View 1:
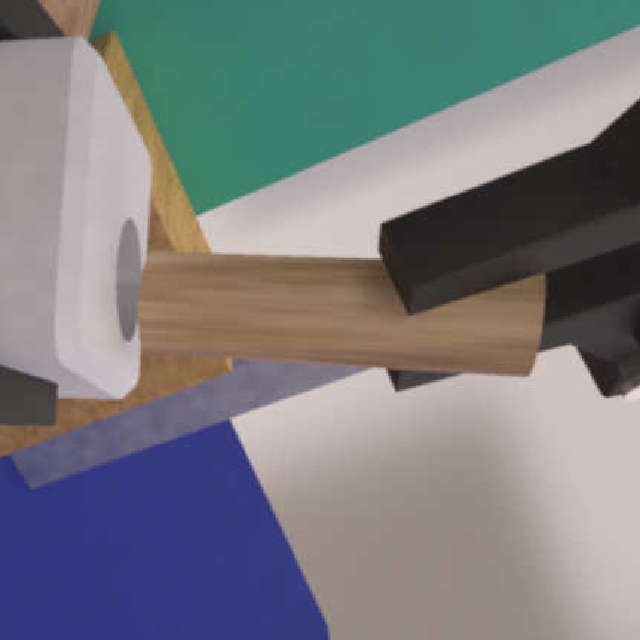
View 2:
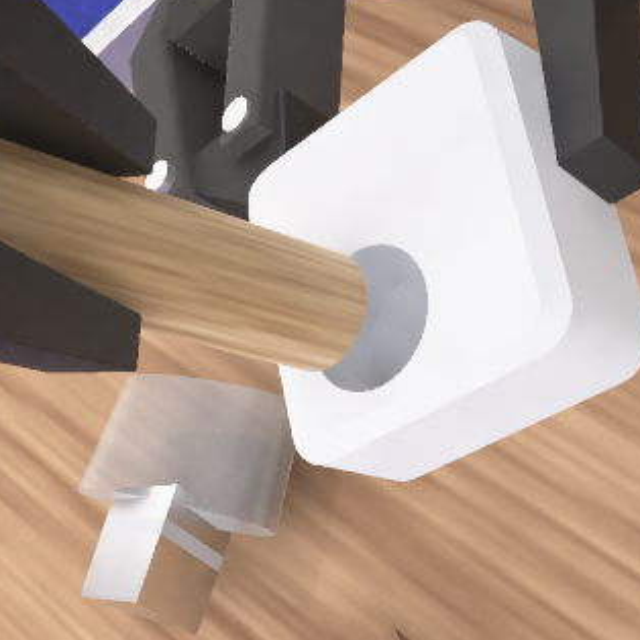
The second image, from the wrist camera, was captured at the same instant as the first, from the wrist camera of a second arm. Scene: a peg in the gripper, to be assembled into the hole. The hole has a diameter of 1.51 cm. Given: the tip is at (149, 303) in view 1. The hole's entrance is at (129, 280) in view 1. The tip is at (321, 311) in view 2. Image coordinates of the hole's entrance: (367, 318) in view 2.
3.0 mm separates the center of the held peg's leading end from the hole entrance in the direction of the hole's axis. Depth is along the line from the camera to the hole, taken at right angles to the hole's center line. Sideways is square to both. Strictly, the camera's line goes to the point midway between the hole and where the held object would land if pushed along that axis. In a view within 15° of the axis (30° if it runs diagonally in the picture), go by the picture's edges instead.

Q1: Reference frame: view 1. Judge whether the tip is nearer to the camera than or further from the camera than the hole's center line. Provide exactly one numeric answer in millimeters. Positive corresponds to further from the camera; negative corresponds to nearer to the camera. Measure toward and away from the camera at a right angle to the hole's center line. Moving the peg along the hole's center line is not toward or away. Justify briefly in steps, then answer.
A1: View 1: tip at (149, 303), hole at (129, 280)
View 2: tip at (321, 311), hole at (367, 318)
Let g be the gap along the axis, d the offset away from view 1's camera, and s the offset downward in view 1
s ≈ 2.7 mm
In view 1 it looks 2.5 mm out along the axis: 0.98 g + 0.21 d = 2.5
In view 2 it looks 4.6 mm out along the axis: 0.67 g - 0.59 d + 0.45 s = 4.6
Solving: g = 3.0 mm, d = -2.3 mm
Final answer: -2.3

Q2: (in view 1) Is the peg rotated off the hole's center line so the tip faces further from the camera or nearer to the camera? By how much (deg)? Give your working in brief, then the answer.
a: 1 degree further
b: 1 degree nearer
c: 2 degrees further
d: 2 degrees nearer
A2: If it were straight, the peg would be seen about 79° from end-on
It's seen about 78° from end-on
Its tail end leans 79 - 78 = 1° nearer to the camera, so its tip points further from the camera
Final answer: a

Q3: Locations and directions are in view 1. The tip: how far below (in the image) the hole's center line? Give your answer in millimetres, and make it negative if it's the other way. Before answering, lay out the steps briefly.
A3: Tip at (149, 303), hole at (129, 280)
Gap along the axis ≈ 3.0 mm
Pushed straight in, it lands at (125, 302)
Its miss has a component of 22.4 px toward the bottom of the picture
Scale that way ≈ 8.25 px/mm
Offset = 22.4 / 8.25 = 2.7 mm
Final answer: 2.7

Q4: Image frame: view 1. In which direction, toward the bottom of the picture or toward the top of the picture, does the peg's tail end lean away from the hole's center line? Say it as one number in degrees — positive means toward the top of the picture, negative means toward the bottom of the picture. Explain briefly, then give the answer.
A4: Tip at (149, 303)
30 mm back along its center line: (408, 315)
If it were straight, that would be at (408, 305)
The difference has a component of 10.0 px toward the bottom of the picture
At about 8.95 px/mm, that's 10.0 / 8.95 = 1.1 mm
Its tail end leans asin(1.1 / 30) = 2° that way, so its tip points toward the top of the picture
Final answer: -2
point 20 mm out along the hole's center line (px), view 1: (294, 280)
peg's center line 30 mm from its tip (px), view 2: (80, 241)
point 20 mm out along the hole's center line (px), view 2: (225, 273)
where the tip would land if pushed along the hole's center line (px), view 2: (340, 317)
